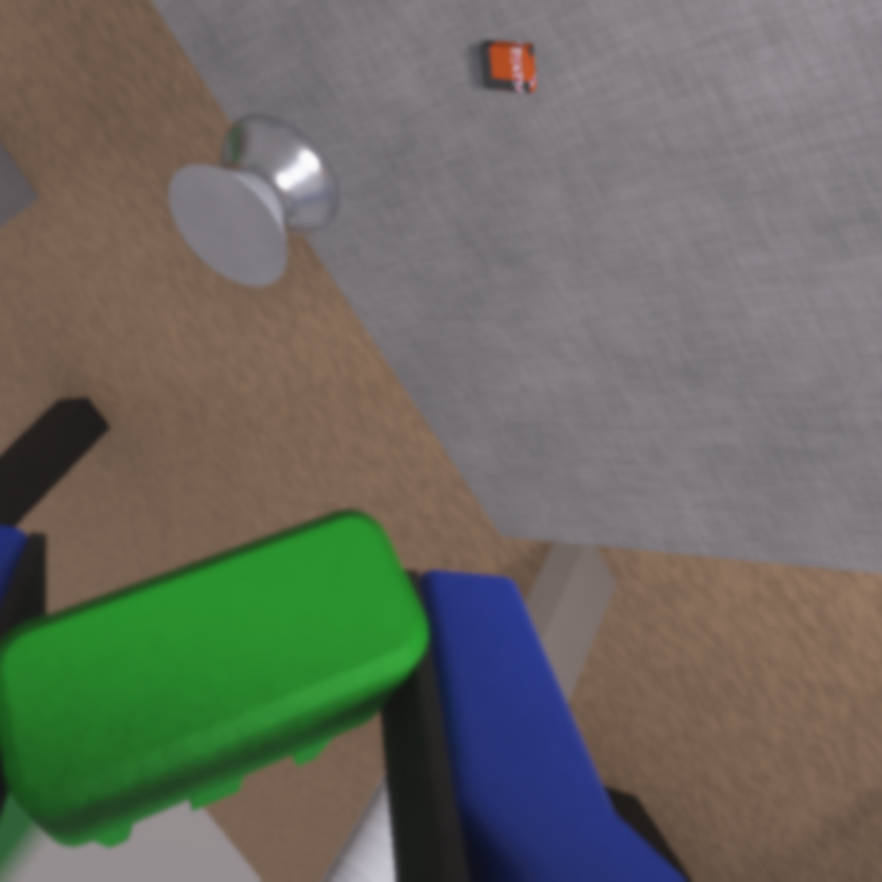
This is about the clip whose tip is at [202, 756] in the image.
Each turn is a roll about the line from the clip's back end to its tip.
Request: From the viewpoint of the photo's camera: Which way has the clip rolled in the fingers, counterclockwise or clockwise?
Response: Counterclockwise
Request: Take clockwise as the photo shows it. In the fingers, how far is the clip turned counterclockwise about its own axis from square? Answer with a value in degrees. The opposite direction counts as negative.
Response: 25
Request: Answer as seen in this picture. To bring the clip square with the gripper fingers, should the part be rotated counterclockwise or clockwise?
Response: Clockwise
